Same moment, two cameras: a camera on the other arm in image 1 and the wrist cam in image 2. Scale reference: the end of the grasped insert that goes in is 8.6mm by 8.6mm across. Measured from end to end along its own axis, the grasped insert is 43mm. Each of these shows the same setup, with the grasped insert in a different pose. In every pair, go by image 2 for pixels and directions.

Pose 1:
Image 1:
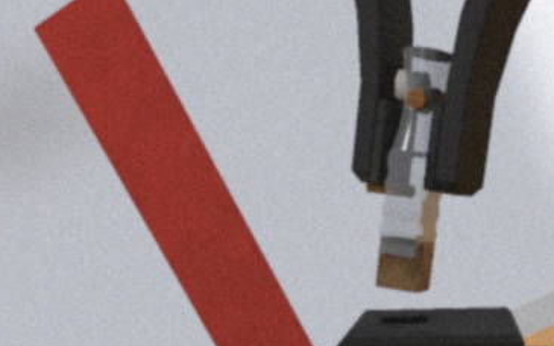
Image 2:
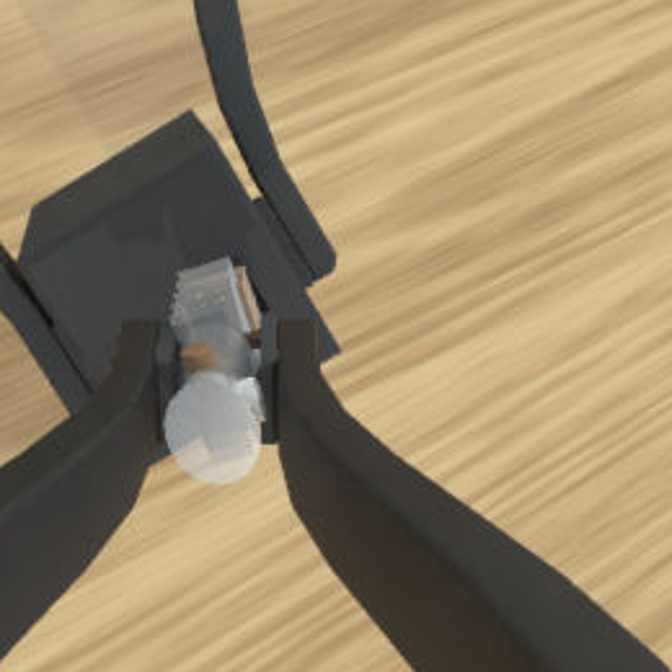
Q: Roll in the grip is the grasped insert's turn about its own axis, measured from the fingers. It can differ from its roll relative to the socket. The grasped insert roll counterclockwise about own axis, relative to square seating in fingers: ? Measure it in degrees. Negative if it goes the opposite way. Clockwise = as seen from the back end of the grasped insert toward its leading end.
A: 18
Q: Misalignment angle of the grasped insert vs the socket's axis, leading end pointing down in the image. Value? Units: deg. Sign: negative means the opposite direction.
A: -6
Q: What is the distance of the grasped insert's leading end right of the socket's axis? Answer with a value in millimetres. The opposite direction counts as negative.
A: -0.8
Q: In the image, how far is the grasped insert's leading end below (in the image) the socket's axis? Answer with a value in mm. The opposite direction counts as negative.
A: -1.2
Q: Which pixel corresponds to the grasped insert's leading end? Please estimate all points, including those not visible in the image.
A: (223, 301)
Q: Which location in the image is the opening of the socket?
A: (225, 299)

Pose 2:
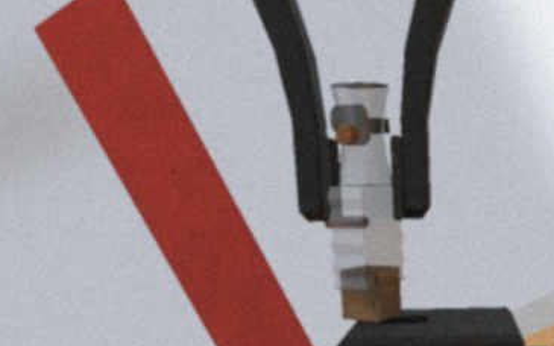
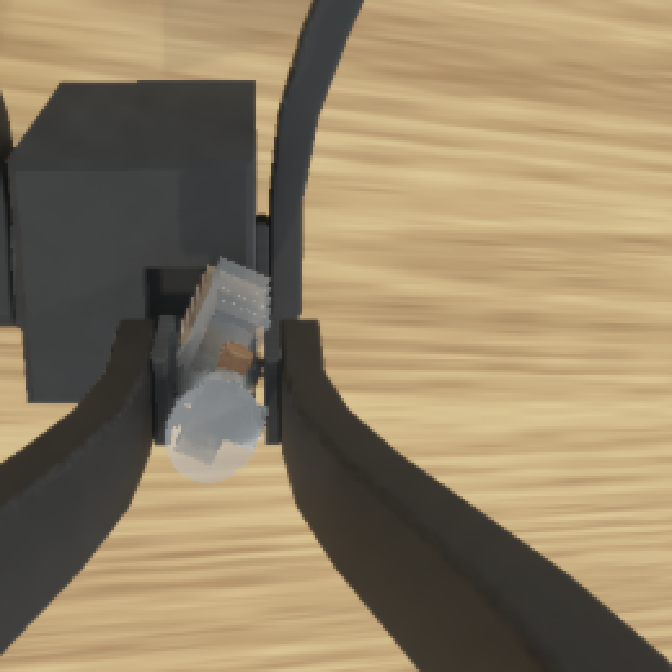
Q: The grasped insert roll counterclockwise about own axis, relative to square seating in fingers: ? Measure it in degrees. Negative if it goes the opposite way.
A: -24
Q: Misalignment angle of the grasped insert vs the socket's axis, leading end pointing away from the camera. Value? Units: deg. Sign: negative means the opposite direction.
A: 2
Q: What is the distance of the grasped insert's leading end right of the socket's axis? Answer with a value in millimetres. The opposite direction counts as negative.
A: 6.2
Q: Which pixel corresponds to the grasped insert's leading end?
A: (223, 303)
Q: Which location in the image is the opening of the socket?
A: (178, 300)

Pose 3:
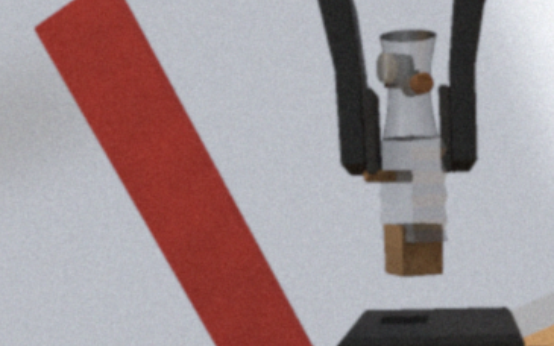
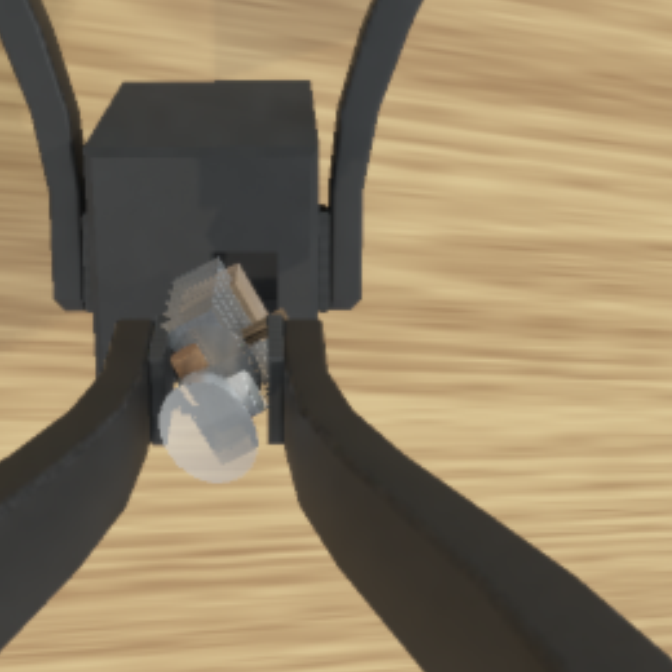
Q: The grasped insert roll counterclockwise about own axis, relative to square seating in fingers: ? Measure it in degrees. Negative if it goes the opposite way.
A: 29
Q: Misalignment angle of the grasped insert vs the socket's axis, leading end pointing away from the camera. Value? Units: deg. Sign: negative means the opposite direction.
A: 0
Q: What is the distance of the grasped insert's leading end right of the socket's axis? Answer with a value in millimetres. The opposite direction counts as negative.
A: -2.4
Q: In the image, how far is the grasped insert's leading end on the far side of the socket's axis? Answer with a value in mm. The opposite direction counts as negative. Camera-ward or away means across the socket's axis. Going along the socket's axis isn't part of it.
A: -0.2
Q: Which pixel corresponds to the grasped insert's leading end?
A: (226, 302)
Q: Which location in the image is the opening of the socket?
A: (244, 283)

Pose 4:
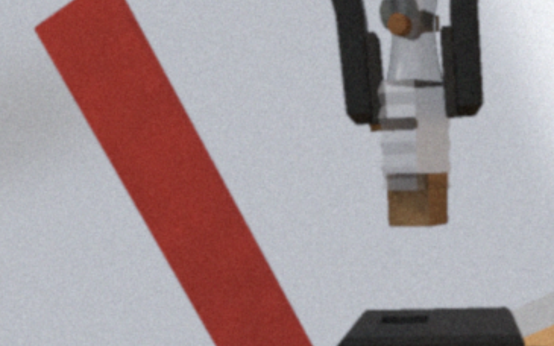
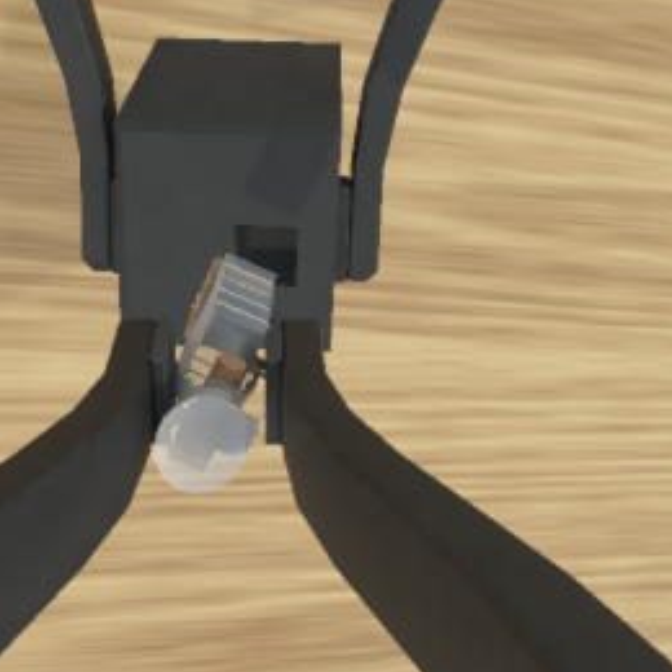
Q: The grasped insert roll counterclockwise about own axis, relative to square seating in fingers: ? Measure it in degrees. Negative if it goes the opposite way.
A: -24
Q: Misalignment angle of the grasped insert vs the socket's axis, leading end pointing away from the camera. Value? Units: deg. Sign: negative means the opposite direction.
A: 1
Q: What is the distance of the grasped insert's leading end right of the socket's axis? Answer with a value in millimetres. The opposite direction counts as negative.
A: -3.8
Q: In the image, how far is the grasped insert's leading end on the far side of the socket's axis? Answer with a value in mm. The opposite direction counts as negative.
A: -1.1
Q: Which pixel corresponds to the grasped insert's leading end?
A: (232, 294)
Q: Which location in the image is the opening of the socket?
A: (265, 255)
